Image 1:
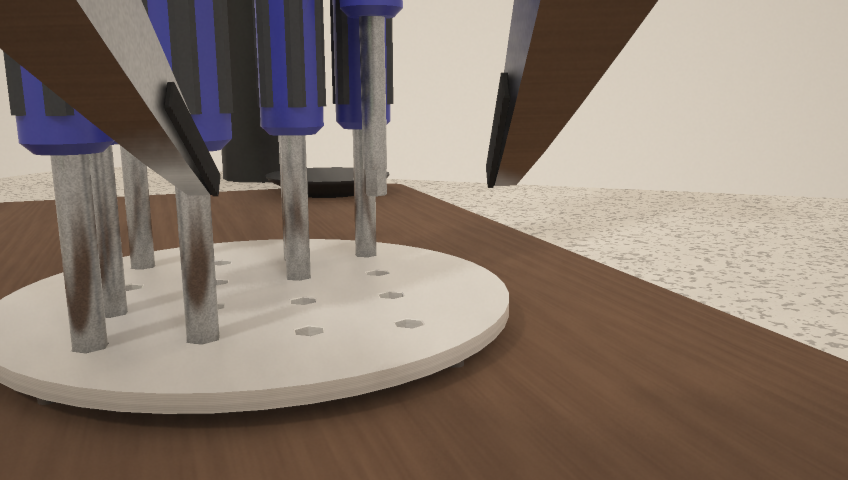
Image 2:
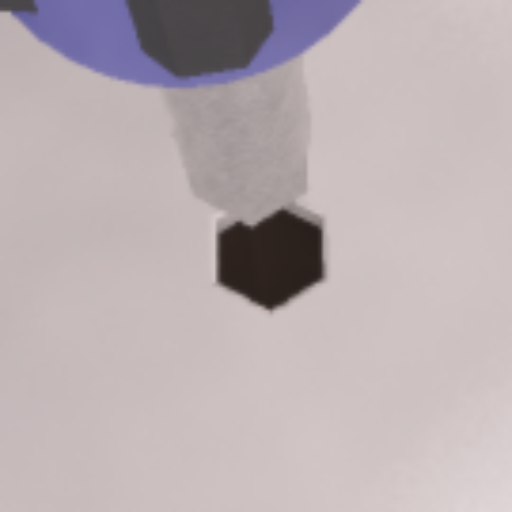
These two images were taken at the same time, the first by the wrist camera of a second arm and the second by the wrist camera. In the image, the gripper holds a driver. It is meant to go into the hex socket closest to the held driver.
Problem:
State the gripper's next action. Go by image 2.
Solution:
It's lined up and straight, so guide it straight in.
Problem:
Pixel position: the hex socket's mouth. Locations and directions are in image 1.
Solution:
[377, 272]
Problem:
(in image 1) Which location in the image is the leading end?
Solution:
[375, 194]
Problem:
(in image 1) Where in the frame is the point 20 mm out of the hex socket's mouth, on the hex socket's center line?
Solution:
[376, 222]
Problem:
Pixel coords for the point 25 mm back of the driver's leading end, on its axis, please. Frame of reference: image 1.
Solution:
[374, 128]
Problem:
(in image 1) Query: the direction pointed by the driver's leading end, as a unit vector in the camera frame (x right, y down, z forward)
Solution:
[0.01, 0.98, 0.21]
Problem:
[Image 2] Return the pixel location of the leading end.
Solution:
[250, 162]
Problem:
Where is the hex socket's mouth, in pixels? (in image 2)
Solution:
[269, 248]
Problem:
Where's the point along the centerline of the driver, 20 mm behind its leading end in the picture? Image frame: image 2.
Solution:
[235, 93]
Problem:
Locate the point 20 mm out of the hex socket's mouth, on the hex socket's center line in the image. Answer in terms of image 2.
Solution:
[258, 194]
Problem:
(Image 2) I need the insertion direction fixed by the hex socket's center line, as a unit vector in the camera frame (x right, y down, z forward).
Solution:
[-0.01, 0.32, 0.95]
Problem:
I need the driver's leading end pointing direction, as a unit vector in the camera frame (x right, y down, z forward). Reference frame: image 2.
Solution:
[0.00, 0.32, 0.95]
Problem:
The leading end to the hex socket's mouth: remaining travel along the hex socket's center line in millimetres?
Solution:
30.8 mm
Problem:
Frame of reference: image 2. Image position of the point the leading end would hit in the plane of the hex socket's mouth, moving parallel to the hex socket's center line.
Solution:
[267, 250]
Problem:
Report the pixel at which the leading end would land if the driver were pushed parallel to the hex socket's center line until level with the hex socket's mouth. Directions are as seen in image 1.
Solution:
[377, 272]
